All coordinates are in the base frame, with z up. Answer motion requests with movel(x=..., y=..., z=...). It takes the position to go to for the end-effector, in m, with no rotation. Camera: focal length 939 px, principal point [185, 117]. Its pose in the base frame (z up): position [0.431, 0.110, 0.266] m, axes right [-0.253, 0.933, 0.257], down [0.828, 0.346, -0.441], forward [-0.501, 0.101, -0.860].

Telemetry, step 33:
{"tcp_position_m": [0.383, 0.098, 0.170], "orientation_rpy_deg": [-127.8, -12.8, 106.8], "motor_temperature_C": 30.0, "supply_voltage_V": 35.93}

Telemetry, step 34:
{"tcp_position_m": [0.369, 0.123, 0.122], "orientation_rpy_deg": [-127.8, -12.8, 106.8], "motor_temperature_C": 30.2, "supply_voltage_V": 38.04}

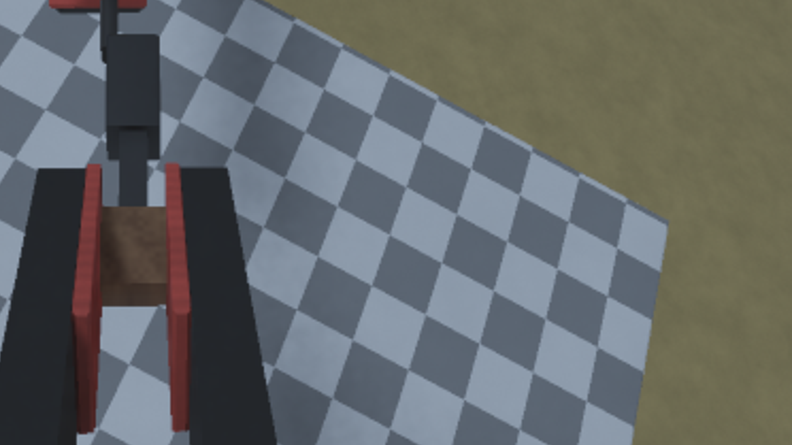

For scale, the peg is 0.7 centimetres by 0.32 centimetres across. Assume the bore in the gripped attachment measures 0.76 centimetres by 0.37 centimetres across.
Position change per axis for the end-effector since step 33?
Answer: [-0.014, 0.025, -0.048]
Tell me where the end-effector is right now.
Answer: [0.369, 0.123, 0.122]
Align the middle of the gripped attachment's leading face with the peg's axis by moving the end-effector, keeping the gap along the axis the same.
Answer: movel(x=0.370, y=0.119, z=0.119)
